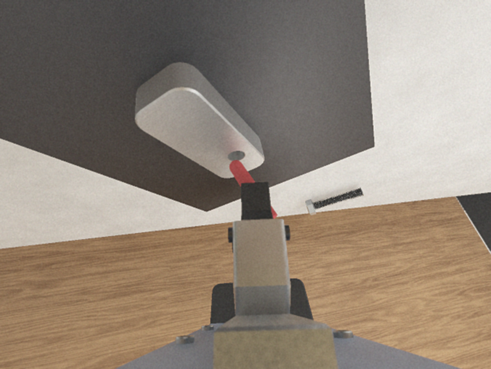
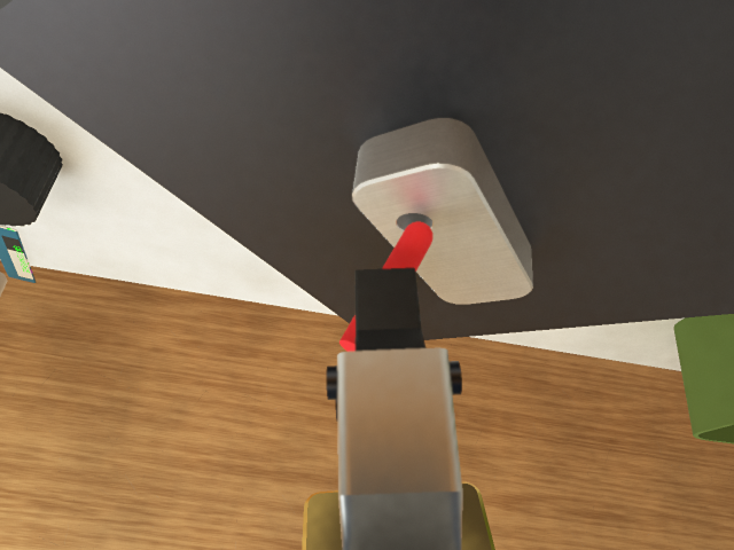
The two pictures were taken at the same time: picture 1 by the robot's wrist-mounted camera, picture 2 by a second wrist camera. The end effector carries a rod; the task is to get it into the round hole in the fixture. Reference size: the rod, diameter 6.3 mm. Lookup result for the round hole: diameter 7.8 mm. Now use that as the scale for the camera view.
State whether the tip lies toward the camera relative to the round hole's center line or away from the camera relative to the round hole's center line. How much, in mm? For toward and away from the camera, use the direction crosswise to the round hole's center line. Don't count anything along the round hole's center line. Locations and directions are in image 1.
away, 1.8 mm
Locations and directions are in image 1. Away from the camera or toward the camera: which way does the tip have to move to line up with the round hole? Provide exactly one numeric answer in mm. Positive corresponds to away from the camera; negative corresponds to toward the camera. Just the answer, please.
-1.8
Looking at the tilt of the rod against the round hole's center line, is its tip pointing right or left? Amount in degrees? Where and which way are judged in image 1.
left, 21 degrees
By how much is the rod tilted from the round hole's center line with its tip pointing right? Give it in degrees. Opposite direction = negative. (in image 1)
-21
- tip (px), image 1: [232, 161]
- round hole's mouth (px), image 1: [236, 156]
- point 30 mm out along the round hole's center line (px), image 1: [247, 218]
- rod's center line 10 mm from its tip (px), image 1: [244, 178]
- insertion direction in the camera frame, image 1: [-0.17, -0.88, 0.44]
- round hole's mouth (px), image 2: [414, 223]
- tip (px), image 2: [424, 225]
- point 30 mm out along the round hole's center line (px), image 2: [404, 355]
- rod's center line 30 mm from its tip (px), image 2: [357, 343]
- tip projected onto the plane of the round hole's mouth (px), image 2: [424, 219]
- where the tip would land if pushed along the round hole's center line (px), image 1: [232, 159]
